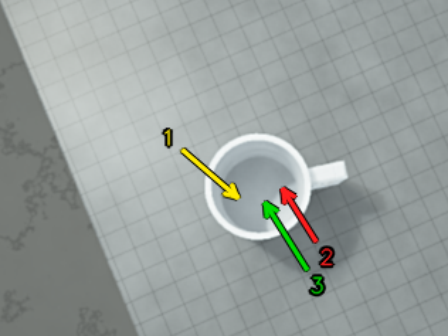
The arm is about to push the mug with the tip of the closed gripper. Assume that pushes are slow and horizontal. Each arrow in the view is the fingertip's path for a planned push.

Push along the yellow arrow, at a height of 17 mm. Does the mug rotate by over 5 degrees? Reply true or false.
true
